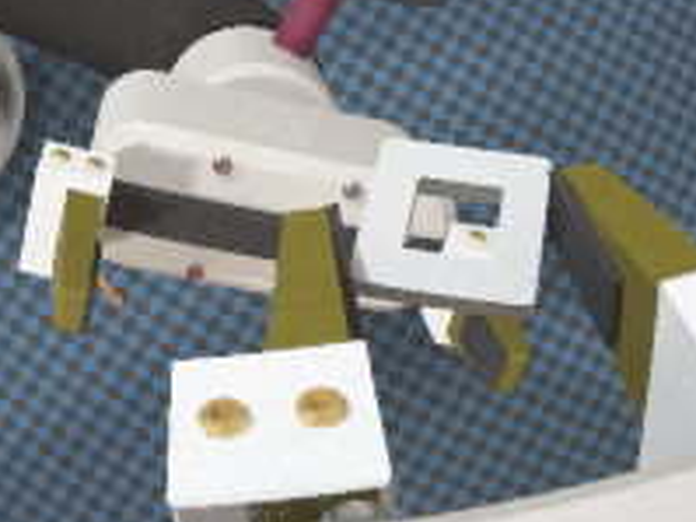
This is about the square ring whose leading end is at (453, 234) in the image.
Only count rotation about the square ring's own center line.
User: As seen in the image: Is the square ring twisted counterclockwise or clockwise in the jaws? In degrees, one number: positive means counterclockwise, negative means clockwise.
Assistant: -21.1
